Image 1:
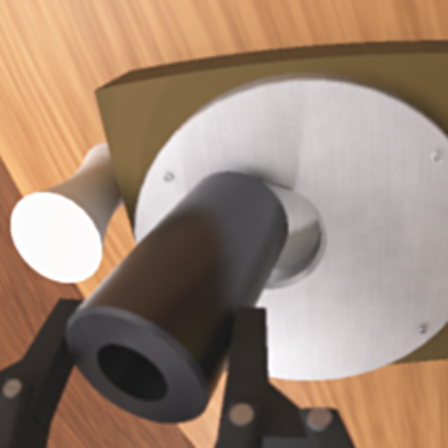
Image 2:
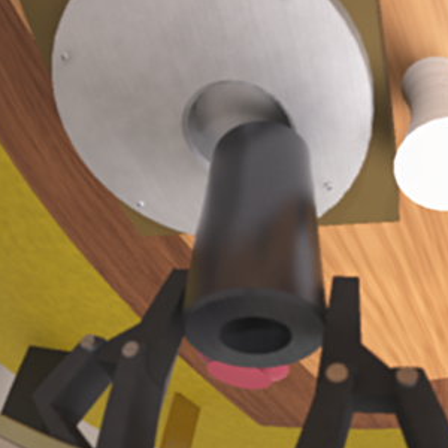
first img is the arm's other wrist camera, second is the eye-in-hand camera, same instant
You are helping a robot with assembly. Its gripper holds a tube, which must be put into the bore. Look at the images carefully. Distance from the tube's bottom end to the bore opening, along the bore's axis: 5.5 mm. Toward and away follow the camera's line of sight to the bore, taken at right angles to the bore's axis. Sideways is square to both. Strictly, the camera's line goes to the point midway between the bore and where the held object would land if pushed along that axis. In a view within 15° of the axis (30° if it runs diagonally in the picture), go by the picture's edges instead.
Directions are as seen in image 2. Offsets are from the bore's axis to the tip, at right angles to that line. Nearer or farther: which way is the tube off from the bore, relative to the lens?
Farther

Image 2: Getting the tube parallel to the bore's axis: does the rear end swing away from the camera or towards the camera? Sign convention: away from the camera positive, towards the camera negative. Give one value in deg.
6

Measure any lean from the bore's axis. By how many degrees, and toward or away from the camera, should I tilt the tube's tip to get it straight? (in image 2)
6 degrees, toward the camera.
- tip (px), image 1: (235, 221)
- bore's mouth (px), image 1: (263, 239)
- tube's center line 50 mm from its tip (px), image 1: (176, 307)
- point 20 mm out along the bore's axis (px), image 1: (259, 269)
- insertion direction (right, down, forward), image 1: [0.08, -0.53, 0.84]
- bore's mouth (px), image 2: (237, 135)
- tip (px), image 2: (261, 164)
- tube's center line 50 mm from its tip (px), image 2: (256, 261)
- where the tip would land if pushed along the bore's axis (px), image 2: (265, 156)
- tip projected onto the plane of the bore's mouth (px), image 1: (237, 214)
